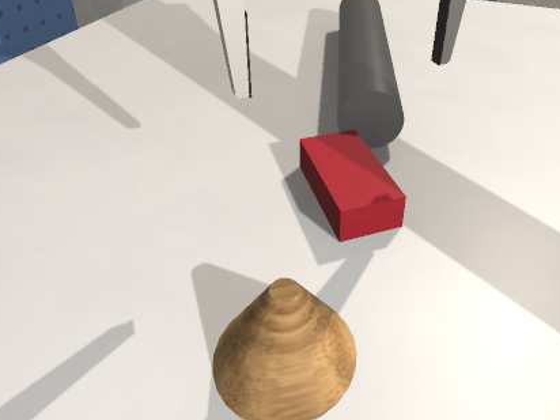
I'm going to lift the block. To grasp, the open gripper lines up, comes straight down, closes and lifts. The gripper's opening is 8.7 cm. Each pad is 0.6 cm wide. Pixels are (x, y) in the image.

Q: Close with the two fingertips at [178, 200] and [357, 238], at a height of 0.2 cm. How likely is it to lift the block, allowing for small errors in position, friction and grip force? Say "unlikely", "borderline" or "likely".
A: unlikely
